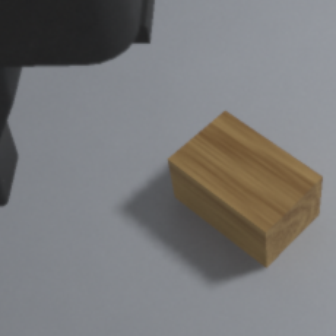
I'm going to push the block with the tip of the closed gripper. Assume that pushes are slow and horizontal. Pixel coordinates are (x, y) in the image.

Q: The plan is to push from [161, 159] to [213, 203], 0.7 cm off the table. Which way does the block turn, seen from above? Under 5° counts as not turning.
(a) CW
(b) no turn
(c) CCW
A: c
